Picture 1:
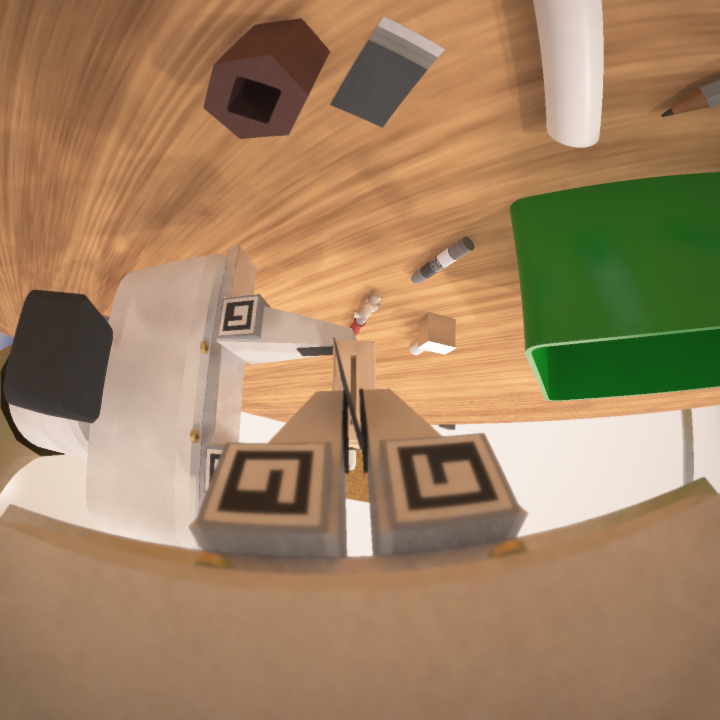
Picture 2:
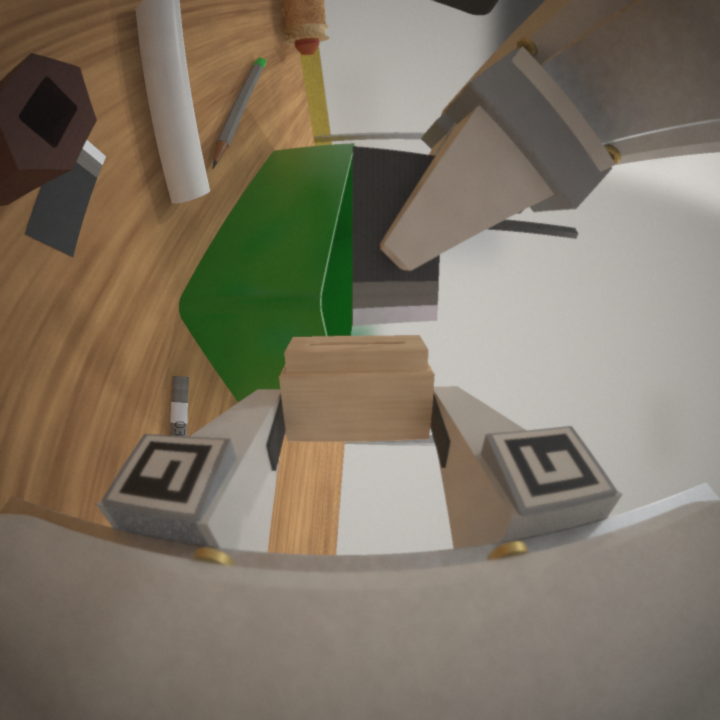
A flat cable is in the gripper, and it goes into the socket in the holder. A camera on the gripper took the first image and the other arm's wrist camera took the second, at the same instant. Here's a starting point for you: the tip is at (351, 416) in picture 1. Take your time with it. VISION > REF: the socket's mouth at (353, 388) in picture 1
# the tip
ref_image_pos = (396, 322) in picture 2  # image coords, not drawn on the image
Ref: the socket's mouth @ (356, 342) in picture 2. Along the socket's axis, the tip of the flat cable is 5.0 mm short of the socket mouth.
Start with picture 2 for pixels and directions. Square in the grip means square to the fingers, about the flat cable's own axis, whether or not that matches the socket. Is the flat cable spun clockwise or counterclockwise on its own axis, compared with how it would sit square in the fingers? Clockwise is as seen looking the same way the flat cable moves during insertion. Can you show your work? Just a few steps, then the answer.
Across its tip, its midline runs from (354, 325) to (435, 320)
Square in the fingers, that would run from (353, 323) to (438, 322)
So it's rolled about 13° counterclockwise
So: counterclockwise
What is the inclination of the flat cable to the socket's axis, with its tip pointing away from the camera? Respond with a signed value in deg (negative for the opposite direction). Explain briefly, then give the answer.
Tip at (396, 322)
30 mm back along its center line: (399, 196)
If it were straight, that would be at (397, 195)
The difference has a component of 0.5 px away from the camera
At about 0.52 px/mm, that's 0.5 / 0.52 = 1.0 mm
Its rear end leans asin(1.0 / 30) = 2° that way, so its tip points toward the camera
So: -2
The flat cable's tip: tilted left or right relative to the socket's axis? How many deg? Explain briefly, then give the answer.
Tip at (396, 322)
30 mm back along its center line: (399, 196)
If it were straight, that would be at (397, 195)
The difference has a component of 1.9 px right
At about 4.41 px/mm, that's 1.9 / 4.41 = 0.4 mm
Its rear end leans asin(0.4 / 30) = 1° that way, so its tip points left
So: 1 degree left
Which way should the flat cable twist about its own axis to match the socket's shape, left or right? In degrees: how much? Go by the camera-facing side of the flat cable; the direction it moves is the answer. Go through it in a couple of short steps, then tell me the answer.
Across its tip, its midline runs from (354, 325) to (435, 320)
Matched to the socket, that would run from (353, 322) to (439, 323)
So it's rolled about 16° right
So: 16 degrees left
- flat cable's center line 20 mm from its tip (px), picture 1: (350, 406)
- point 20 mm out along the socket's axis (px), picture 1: (350, 372)
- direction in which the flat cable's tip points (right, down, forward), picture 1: [-0.01, 0.28, 0.96]
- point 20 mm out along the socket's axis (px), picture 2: (355, 260)
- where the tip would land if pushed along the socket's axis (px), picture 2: (396, 342)
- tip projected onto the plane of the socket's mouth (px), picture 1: (351, 418)
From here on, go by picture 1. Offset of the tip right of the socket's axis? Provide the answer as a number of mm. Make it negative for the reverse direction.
-0.4
